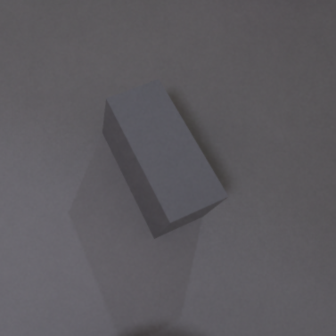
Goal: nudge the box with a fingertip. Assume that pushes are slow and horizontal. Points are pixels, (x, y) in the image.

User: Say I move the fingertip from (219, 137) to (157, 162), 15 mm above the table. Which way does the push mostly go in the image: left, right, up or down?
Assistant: left

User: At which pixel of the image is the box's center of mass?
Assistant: (156, 160)

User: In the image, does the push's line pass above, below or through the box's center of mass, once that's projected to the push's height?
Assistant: Through it

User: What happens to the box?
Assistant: It slides along with almost no turn.
